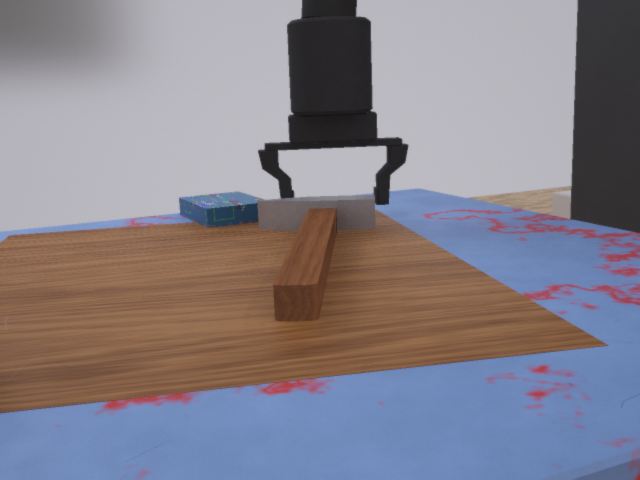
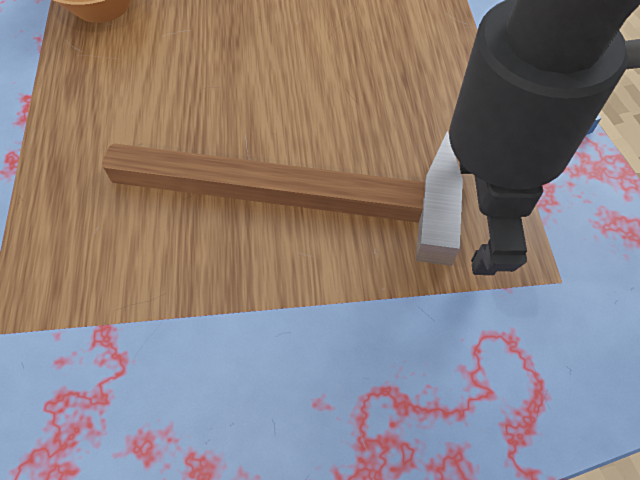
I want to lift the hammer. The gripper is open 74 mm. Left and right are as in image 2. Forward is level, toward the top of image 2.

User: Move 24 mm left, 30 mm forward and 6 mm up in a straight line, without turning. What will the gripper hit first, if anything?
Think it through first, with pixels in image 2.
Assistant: Path of the gripper's tip: (476, 215) to (440, 177)
Height above the table: 15 mm to 21 mm
After 9 mm, a finger hits the hammer at (455, 158).
Answer: The hammer
